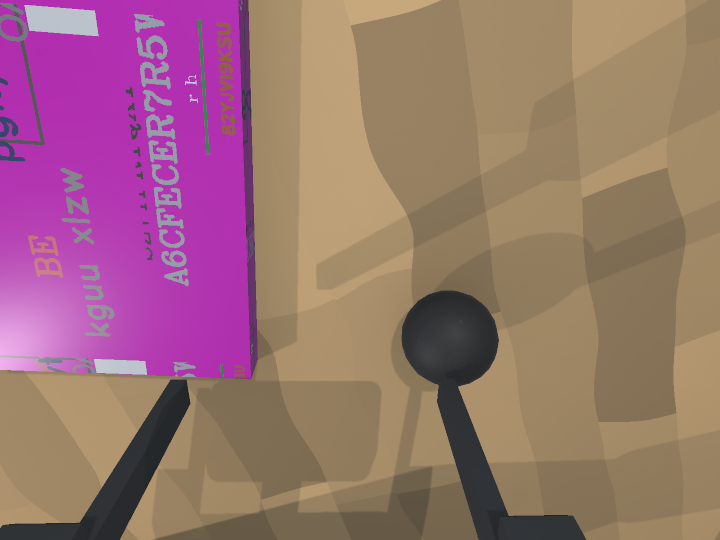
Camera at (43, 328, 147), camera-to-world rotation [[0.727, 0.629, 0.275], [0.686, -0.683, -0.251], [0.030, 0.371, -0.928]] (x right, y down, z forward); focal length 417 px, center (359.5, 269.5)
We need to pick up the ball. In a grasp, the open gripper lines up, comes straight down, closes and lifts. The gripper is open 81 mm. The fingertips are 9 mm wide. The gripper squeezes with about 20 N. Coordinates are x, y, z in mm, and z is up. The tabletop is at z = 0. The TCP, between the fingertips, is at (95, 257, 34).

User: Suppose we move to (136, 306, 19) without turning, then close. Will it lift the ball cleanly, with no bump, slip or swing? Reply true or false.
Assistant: true

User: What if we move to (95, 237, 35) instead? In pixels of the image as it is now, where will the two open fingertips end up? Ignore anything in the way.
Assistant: (152, 429) and (393, 427)

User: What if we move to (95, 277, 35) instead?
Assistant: (225, 353) and (483, 352)
